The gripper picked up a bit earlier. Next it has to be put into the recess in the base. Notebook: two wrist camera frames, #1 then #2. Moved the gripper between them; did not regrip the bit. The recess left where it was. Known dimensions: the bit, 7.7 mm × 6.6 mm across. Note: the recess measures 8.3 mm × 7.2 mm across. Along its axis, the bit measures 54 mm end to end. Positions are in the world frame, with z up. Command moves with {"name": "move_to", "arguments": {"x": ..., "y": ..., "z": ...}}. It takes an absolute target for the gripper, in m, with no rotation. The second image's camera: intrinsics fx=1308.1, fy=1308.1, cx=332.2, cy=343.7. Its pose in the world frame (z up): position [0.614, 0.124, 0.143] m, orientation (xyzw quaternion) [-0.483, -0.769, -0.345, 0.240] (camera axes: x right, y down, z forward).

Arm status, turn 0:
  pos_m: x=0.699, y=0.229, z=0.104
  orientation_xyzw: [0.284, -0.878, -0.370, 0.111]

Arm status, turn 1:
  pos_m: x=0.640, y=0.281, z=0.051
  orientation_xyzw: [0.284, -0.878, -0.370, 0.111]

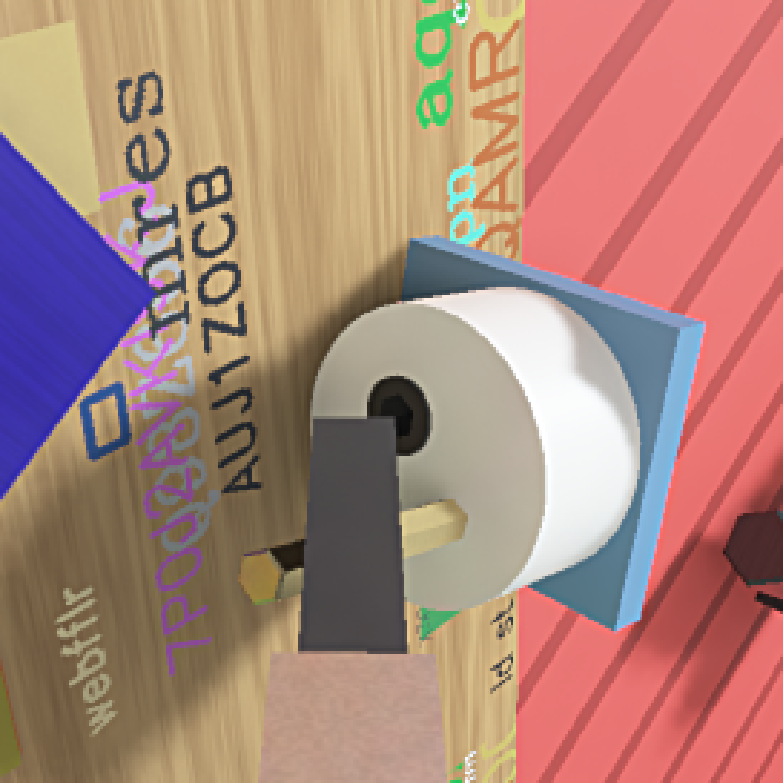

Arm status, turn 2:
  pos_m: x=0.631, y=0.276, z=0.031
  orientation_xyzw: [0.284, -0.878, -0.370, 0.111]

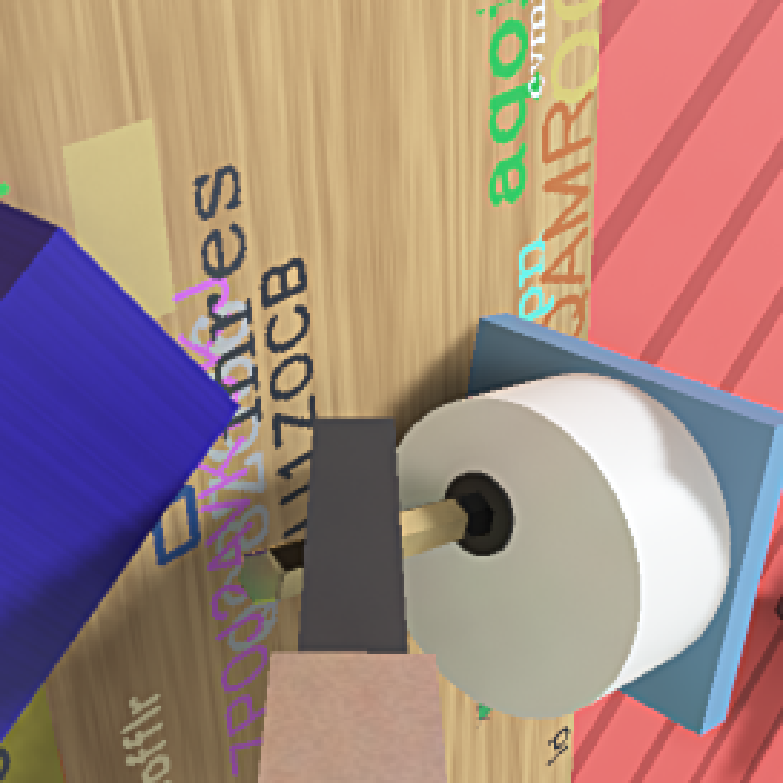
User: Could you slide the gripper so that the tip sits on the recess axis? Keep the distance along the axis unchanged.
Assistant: {"name": "move_to", "arguments": {"x": 0.631, "y": 0.276, "z": 0.031}}
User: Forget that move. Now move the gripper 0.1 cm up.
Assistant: {"name": "move_to", "arguments": {"x": 0.631, "y": 0.276, "z": 0.032}}
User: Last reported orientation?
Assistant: [0.284, -0.878, -0.370, 0.111]
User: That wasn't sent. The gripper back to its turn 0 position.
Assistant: {"name": "move_to", "arguments": {"x": 0.699, "y": 0.229, "z": 0.104}}
